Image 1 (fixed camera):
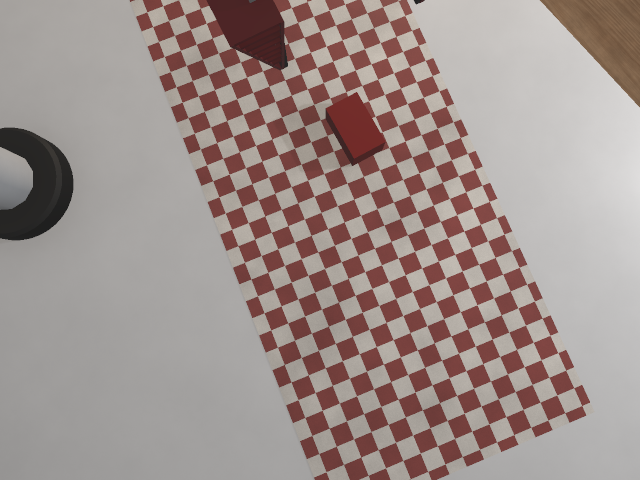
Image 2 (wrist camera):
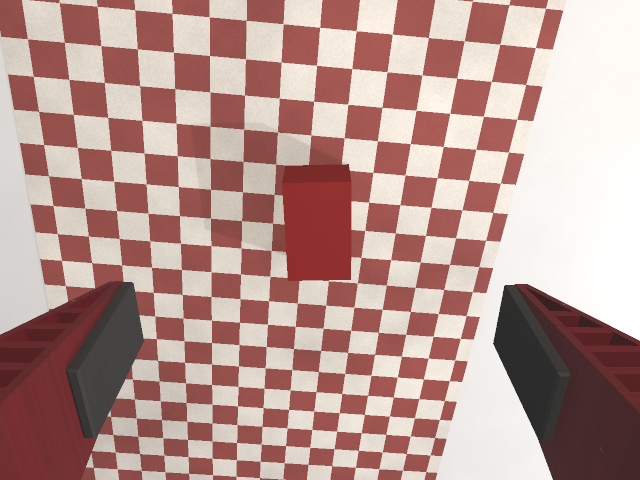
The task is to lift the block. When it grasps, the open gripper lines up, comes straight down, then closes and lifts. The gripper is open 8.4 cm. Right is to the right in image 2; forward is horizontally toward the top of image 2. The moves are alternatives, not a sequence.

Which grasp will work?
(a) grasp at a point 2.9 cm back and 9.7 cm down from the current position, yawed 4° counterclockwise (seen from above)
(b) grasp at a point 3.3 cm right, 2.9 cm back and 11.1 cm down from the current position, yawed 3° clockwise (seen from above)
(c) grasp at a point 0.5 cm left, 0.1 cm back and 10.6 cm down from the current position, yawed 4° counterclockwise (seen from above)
(c)

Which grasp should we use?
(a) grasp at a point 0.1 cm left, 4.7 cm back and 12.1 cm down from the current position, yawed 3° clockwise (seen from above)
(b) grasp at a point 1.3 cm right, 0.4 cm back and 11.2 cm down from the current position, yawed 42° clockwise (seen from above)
(a)

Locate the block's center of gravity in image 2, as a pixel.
[318, 222]
